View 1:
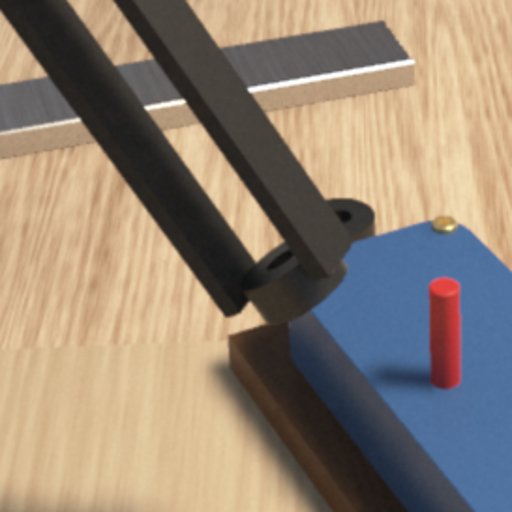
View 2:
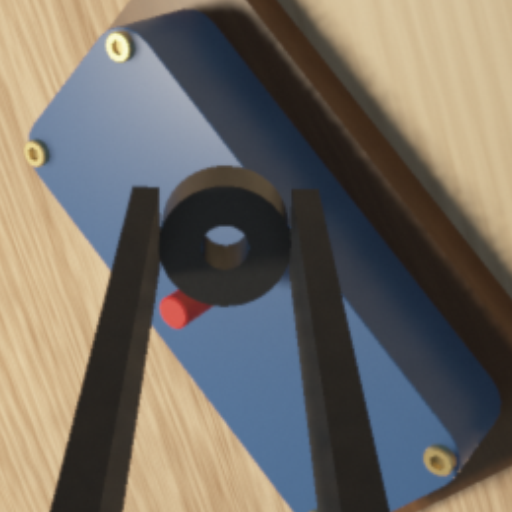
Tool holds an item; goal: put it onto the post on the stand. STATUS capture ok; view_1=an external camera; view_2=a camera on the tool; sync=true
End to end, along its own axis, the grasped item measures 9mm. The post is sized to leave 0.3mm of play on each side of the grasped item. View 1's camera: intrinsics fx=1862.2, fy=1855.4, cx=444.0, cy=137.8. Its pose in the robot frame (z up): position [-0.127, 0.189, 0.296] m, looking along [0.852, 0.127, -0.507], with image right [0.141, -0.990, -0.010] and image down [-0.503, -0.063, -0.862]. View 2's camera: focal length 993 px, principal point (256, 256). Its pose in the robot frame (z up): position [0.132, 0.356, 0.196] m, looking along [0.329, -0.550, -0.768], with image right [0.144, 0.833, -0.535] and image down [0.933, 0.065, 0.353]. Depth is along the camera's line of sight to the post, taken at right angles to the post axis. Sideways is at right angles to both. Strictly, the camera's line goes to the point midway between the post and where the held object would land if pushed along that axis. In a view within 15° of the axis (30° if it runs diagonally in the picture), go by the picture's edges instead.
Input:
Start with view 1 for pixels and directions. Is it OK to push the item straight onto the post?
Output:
No. Swing the item's back end 31 deg right and 13 deg to the near side, pivoting on its leading end. Move the item 29.2 mm right and 18.4 mm to the far side. Then slide it straight on.
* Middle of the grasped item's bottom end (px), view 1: (306, 294)
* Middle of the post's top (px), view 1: (444, 285)
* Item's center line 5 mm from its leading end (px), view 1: (293, 276)
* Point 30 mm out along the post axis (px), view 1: (442, 168)
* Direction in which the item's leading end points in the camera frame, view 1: [0.53, 0.80, 0.27]
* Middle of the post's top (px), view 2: (172, 313)
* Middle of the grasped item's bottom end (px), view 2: (225, 224)
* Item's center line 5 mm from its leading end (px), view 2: (225, 236)
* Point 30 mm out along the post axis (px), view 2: (66, 383)
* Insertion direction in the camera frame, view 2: [0.53, -0.35, 0.77]
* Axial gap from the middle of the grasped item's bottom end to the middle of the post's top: 11.9 mm
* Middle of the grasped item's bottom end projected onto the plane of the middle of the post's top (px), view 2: (263, 201)
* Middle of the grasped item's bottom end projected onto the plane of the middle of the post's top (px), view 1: (309, 341)
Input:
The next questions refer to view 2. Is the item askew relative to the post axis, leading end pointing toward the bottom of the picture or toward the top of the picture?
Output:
Up
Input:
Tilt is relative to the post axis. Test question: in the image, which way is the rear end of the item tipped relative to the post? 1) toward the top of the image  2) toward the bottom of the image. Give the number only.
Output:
2
